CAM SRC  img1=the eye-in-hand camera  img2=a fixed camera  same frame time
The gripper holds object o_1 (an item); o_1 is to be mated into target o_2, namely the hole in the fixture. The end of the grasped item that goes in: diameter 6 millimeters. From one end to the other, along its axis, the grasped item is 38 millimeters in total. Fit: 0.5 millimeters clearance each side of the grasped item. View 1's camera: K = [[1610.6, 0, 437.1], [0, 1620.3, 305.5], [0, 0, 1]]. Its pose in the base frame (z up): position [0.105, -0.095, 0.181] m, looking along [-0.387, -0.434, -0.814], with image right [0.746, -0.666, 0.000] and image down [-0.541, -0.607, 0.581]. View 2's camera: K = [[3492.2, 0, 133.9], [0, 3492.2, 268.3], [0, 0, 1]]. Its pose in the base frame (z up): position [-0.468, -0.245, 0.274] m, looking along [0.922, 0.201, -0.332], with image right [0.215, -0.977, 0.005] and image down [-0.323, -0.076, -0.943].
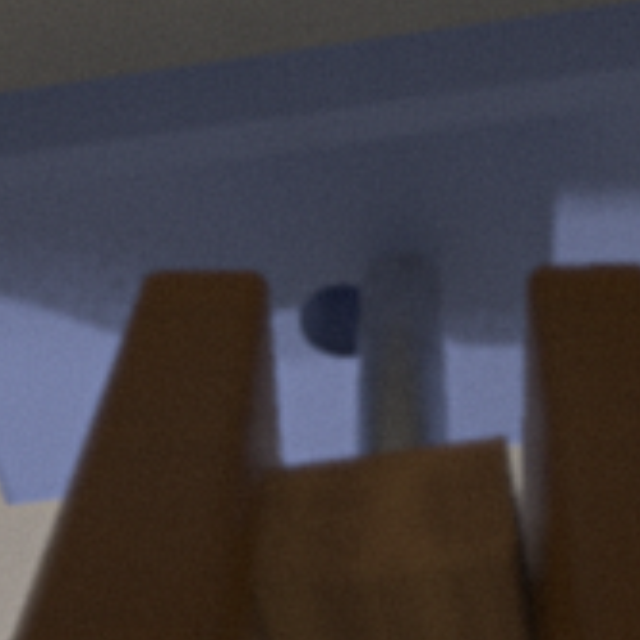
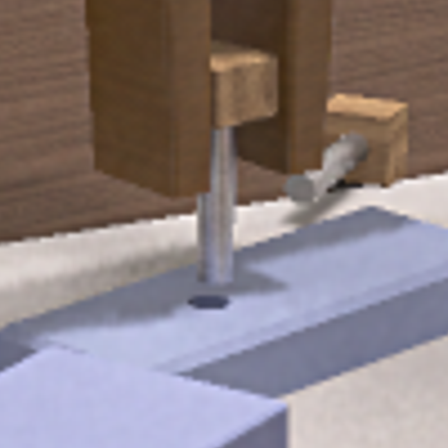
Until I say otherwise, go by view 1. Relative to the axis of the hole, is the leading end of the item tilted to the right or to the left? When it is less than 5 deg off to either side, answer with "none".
none
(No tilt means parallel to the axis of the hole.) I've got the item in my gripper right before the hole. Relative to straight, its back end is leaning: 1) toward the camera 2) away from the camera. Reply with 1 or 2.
1
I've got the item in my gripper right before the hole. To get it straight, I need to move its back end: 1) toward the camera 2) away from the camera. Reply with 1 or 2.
2
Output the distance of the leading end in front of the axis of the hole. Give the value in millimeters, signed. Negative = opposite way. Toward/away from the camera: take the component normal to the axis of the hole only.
4.8
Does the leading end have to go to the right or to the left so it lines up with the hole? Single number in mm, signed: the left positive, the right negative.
4.1
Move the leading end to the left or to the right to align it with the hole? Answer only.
left
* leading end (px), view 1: x=401, y=287
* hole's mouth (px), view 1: x=344, y=321
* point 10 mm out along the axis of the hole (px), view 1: x=337, y=405
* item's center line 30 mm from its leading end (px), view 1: x=402, y=569
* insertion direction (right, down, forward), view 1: [0.00, -0.58, 0.81]
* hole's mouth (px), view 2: x=209, y=302
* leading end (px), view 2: x=215, y=279
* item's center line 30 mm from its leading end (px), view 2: x=216, y=100
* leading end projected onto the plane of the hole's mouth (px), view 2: x=214, y=289
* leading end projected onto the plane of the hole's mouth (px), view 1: x=402, y=273
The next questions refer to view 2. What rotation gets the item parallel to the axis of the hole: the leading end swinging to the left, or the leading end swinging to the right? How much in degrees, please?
0 deg
